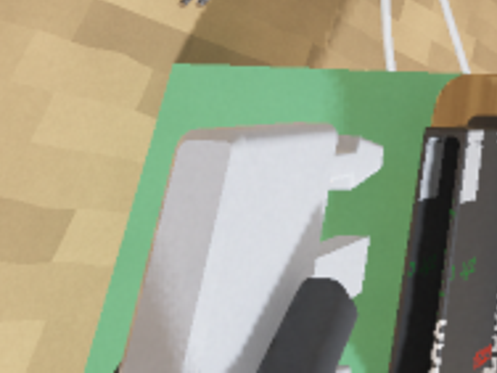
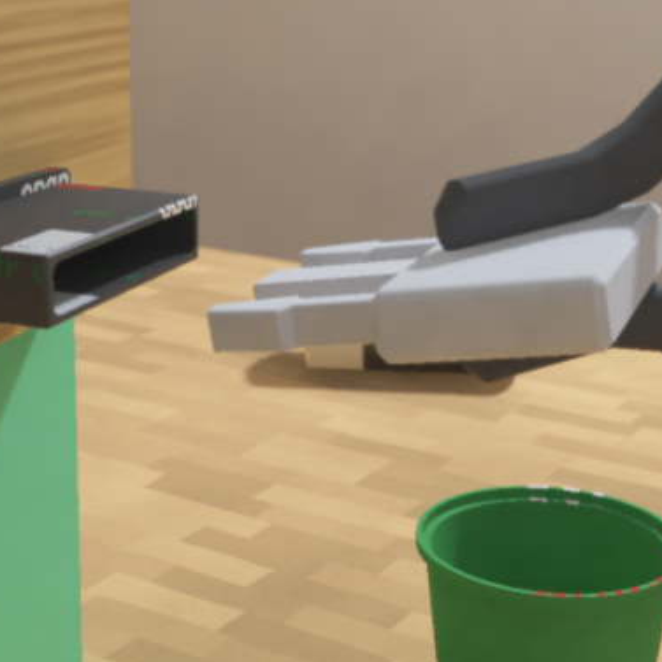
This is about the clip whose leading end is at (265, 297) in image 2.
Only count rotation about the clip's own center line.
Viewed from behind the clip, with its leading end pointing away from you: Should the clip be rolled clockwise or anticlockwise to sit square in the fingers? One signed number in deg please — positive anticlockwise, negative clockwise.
0

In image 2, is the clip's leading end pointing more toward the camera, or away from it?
away
